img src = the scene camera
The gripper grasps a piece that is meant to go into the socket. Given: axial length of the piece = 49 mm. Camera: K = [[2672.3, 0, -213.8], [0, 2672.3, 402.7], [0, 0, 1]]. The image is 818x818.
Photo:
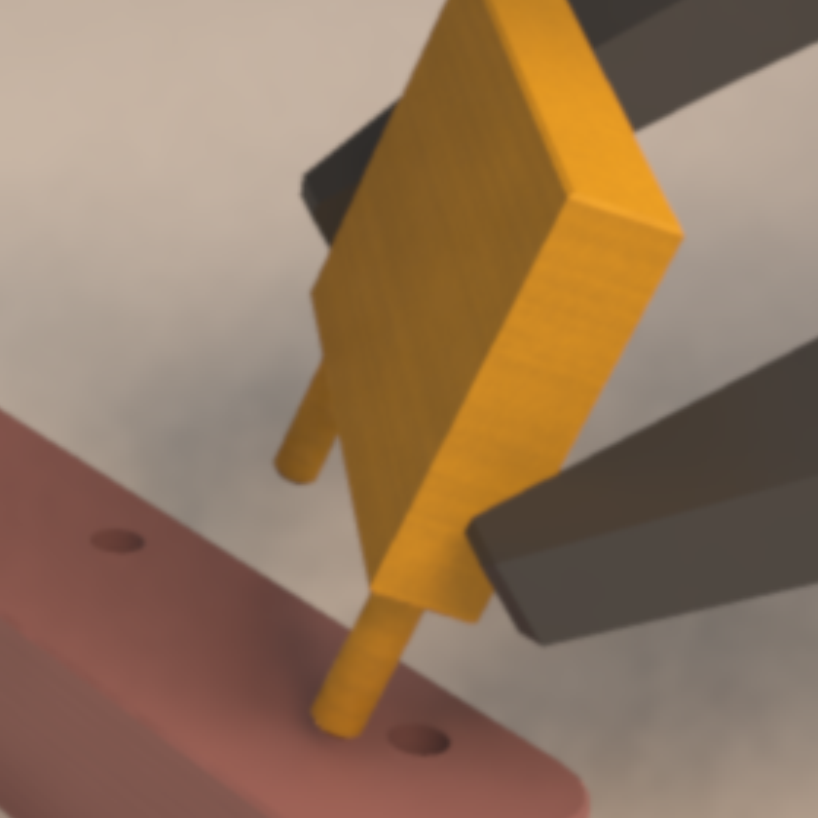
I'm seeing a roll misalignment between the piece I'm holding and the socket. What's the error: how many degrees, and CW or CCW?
34° CW
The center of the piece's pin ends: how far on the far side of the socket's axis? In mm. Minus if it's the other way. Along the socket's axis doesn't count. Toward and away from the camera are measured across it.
4.5
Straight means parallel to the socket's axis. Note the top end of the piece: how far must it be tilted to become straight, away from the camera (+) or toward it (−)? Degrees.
2°
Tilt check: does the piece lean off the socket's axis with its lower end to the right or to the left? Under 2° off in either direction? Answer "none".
Left
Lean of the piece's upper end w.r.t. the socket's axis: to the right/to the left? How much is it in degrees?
18° right
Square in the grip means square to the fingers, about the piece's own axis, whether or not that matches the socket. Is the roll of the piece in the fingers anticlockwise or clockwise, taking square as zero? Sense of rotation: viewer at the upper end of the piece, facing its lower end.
Clockwise
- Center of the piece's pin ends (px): [311, 591]
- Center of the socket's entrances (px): [257, 633]
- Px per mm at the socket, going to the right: 12.2
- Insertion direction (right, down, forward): [-0.01, 0.92, 0.40]
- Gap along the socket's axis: 2.2 mm
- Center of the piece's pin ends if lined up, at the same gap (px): [259, 610]
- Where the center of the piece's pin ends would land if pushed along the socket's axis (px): [309, 613]
